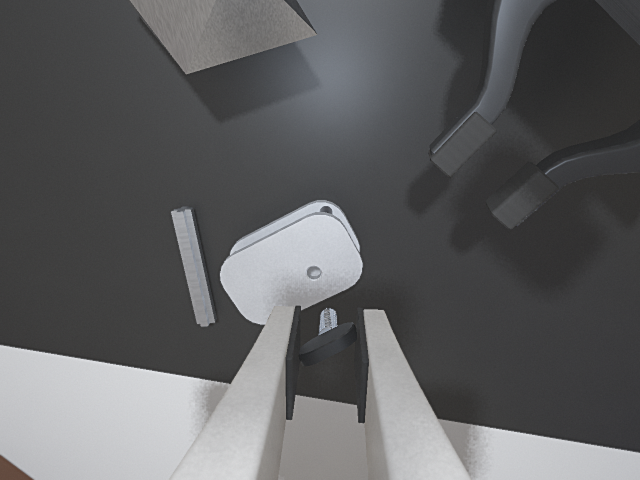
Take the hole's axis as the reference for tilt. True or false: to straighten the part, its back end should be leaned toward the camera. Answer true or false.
false
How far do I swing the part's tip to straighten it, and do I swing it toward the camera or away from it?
17°, toward the camera
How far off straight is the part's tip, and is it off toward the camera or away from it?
17°, away from the camera
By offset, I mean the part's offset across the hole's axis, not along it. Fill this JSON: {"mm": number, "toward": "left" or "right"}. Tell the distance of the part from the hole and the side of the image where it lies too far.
{"mm": 6, "toward": "right"}
